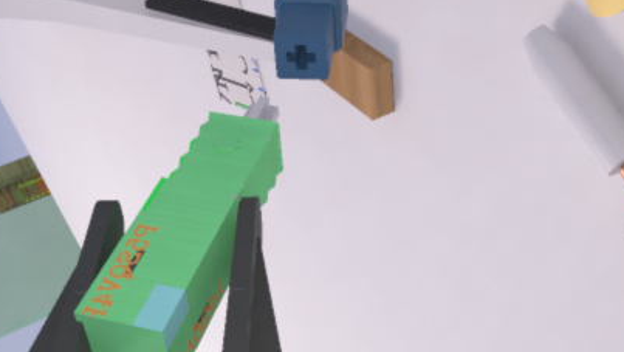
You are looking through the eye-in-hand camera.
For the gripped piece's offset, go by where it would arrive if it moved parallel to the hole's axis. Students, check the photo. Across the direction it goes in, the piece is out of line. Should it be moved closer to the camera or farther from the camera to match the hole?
Farther
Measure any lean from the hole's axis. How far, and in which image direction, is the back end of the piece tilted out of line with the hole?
10° to the left
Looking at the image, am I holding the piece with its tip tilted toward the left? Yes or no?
No
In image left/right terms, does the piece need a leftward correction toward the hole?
No
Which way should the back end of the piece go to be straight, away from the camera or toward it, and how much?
Toward the camera, 3 degrees.
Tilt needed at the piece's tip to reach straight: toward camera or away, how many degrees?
Away, 3°
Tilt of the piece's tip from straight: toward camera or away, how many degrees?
Toward, 3°
